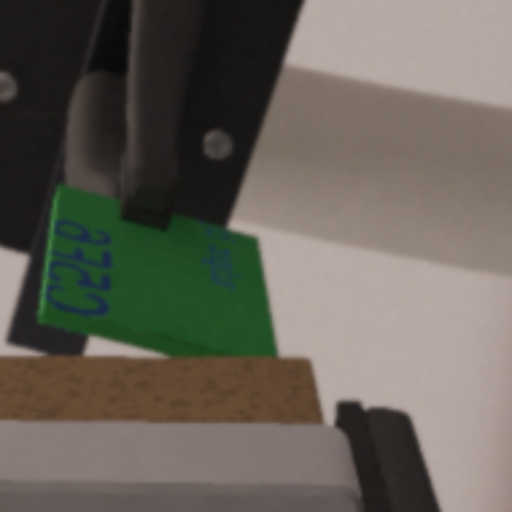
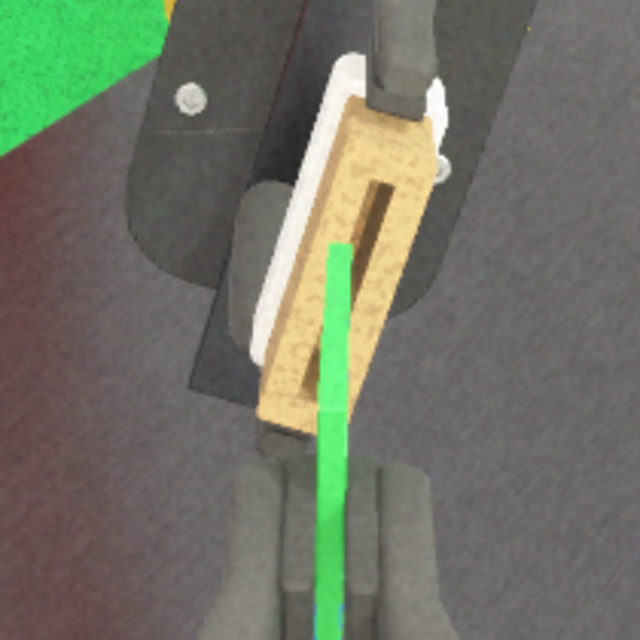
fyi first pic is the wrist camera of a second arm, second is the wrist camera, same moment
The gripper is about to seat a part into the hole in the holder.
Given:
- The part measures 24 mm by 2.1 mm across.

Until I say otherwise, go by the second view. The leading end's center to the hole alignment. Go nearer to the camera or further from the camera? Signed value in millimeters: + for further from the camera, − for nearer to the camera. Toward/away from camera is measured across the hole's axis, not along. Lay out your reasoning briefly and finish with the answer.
The second view: leading end at (337, 363), hole at (344, 295)
The first view: leading end at (159, 345), hole at (138, 400)
Let g be the gap along the axis, d the offset away from the second view's camera, and s the offset to the right in the second view
s ≈ -0.5 mm
In the second view it looks 6.3 mm out along the axis: 0.4 g + 0.91 d = 6.3
In the first view it looks 5.4 mm out along the axis: 0.49 g - 0.24 d - 0.84 s = 5.4
Solving: g = 11.2 mm, d = 2.0 mm
=> -2.0

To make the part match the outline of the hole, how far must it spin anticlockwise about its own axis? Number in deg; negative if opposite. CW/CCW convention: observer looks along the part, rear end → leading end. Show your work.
Across its leading end, its midline runs from (325, 363) to (348, 364)
Matched to the hole, that would run from (326, 360) to (348, 367)
So it's rolled about 16° anticlockwise
=> -16

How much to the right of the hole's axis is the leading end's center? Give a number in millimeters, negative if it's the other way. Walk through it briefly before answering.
Leading end at (337, 363), hole at (344, 295)
Gap along the axis ≈ 11.1 mm
Pushed straight in, it lands at (338, 313)
Its miss has a component of 5.5 px to the left
Scale that way ≈ 10.37 px/mm
Offset = 5.5 / 10.37 = 0.5 mm
=> -0.5
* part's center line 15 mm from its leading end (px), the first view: (157, 279)
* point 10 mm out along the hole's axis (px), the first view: (138, 349)
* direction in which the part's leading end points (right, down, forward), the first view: [-0.07, 0.39, -0.92]
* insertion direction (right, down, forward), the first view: [-0.07, 0.39, -0.92]
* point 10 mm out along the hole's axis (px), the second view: (343, 339)
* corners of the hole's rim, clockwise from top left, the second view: (370, 178), (395, 185), (319, 405), (296, 398)
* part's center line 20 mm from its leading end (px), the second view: (332, 471)
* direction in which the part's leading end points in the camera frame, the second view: [0.11, -0.40, 0.91]
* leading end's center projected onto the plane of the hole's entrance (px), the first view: (161, 400)
